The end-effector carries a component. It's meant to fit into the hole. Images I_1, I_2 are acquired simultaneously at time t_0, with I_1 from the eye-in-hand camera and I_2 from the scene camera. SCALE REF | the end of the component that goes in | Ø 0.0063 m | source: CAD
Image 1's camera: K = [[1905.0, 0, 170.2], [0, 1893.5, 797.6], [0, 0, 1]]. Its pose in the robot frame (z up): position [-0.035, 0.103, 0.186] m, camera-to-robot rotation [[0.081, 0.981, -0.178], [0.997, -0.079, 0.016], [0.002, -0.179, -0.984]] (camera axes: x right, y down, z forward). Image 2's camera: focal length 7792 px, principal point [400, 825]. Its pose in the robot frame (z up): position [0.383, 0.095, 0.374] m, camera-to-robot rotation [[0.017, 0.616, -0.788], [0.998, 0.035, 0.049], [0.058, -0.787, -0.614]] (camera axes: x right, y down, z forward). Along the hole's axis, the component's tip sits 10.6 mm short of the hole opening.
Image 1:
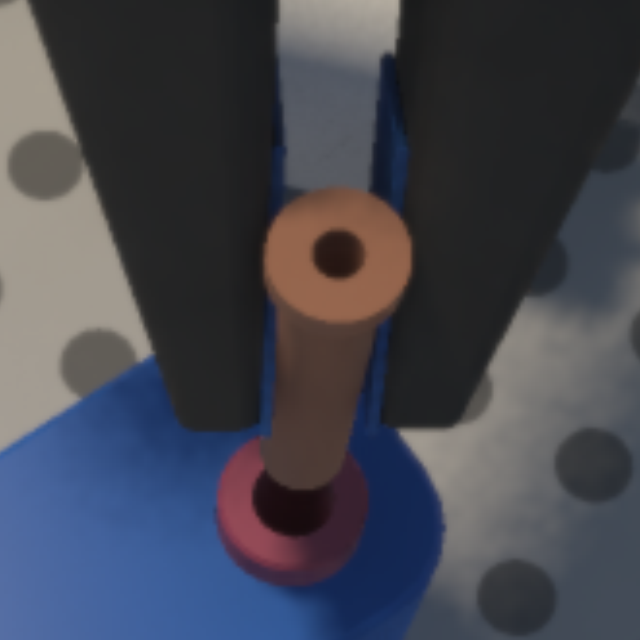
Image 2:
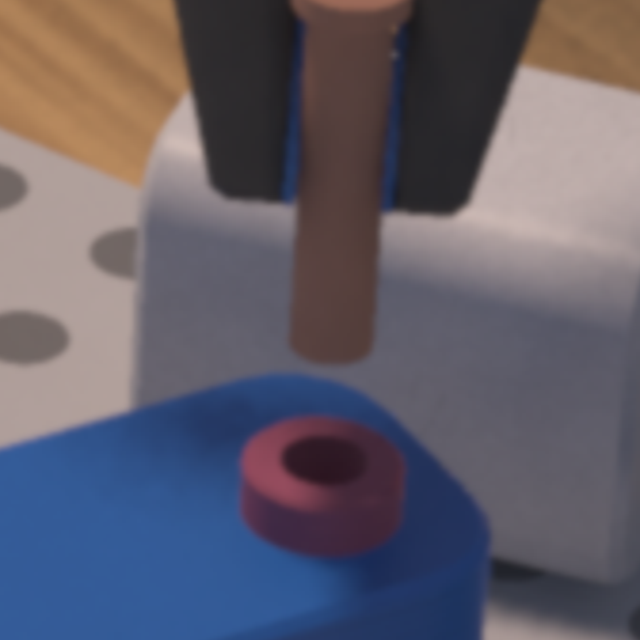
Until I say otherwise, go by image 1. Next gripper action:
It's lined up and straight, so push it straight in.
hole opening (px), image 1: [293, 497]
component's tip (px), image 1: [302, 449]
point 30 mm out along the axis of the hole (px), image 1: [324, 340]
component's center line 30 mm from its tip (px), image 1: [337, 262]
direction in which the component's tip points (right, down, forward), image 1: [0.00, 0.18, 0.98]
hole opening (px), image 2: [324, 460]
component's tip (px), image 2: [331, 342]
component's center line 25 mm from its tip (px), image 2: [349, 51]
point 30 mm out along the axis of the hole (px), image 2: [346, 118]
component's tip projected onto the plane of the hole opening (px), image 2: [323, 460]
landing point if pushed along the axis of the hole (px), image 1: [293, 497]
